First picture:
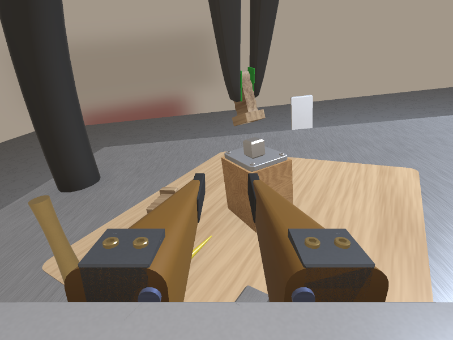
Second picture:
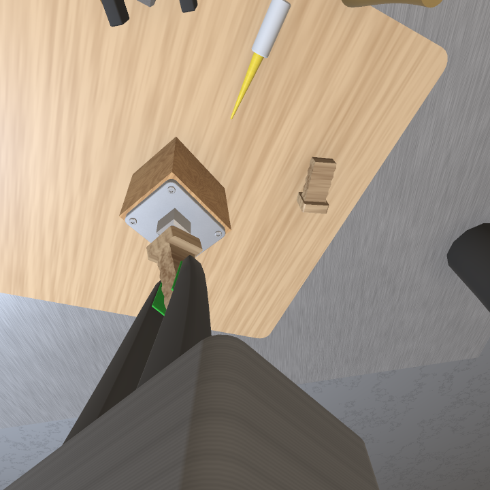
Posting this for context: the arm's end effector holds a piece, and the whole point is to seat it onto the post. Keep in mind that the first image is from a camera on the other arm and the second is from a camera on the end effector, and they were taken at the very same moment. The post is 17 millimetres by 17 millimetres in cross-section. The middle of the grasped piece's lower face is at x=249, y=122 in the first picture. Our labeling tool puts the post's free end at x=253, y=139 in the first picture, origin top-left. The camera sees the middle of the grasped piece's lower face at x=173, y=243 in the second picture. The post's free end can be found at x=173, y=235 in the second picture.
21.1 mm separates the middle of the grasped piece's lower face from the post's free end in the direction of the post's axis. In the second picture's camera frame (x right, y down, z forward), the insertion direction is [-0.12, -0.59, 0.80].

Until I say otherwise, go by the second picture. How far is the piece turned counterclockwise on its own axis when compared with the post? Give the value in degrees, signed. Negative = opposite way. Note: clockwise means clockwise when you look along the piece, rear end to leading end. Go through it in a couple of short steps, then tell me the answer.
Across its leading end, its midline runs from x=160, y=254 to x=186, y=232
Matched to the post, that would run from x=159, y=253 to x=188, y=232
So it's rolled about 5° counterclockwise
Answer: 5
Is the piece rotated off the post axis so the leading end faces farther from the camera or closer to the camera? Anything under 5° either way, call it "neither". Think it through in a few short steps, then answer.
Leading end at x=173, y=243
10 mm back along its center line: x=176, y=255
If it were straight, that would be at x=172, y=253
The difference has a component of 2.6 px farther from the camera
At about 1.28 px/mm, that's 2.6 / 1.28 = 2.0 mm
Its rear end leans asin(2.0 / 10) = 12° that way, so its leading end points closer to the camera
Answer: closer
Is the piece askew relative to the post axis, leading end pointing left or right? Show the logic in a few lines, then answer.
Leading end at x=173, y=243
10 mm back along its center line: x=176, y=255
If it were straight, that would be at x=172, y=253
The difference has a component of 3.4 px right
At about 1.65 px/mm, that's 3.4 / 1.65 = 2.1 mm
Its rear end leans asin(2.1 / 10) = 12° that way, so its leading end points left
Answer: left
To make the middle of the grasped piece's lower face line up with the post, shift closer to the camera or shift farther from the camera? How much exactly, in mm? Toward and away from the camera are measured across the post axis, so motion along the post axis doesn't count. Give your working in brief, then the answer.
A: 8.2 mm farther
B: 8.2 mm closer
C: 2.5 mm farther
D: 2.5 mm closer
The second picture: leading end at x=173, y=243, post at x=173, y=235
The first picture: leading end at x=249, y=122, post at x=253, y=139
Let g be the gap along the axis, d the offset away from the second picture's camera, and s the offset to the right in the second picture
s ≈ 0.4 mm
In the second picture it looks 5.3 mm out along the axis: 0.57 g + 0.82 d = 5.3
In the first picture it looks 18.0 mm out along the axis: 0.96 g + 0.28 d + 0.08 s = 18.0
Solving: g = 21.1 mm, d = -8.2 mm
Answer: A
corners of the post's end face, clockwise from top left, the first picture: x=245, y=139, x=254, y=136, x=261, y=139, x=251, y=142
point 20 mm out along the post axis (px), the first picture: x=251, y=121
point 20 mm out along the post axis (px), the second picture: x=172, y=252
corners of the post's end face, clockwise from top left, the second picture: x=160, y=234, x=173, y=224, x=186, y=235, x=173, y=245
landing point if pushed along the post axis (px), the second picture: x=174, y=225
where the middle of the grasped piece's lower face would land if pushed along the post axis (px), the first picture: x=251, y=141
